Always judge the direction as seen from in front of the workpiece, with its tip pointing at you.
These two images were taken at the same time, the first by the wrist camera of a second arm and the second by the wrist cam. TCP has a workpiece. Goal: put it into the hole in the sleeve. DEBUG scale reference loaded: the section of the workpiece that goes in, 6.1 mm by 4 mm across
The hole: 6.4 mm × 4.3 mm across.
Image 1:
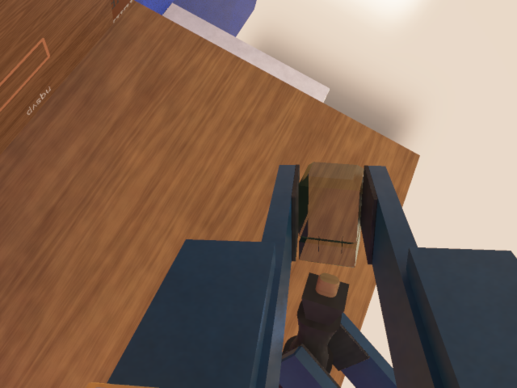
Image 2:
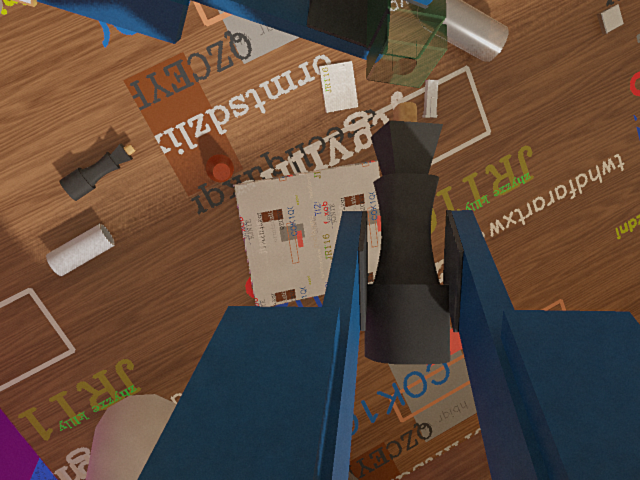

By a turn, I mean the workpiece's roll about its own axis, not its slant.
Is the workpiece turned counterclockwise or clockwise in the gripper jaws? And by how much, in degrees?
counterclockwise, 18°
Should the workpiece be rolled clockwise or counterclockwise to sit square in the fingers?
clockwise
